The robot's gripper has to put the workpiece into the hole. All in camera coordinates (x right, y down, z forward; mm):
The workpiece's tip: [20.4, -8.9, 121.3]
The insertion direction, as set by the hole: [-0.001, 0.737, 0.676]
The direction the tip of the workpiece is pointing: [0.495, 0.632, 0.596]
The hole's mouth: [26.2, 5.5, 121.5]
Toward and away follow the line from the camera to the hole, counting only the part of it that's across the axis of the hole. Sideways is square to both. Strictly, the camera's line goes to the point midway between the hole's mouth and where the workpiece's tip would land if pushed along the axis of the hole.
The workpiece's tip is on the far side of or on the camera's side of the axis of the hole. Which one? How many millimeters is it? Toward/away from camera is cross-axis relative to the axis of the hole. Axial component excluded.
far side, 7.8 mm
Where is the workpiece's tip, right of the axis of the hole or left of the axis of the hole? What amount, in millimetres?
left, 8.0 mm
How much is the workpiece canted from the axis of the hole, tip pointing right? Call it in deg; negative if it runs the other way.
29
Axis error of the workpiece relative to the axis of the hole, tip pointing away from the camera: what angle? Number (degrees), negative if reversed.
9
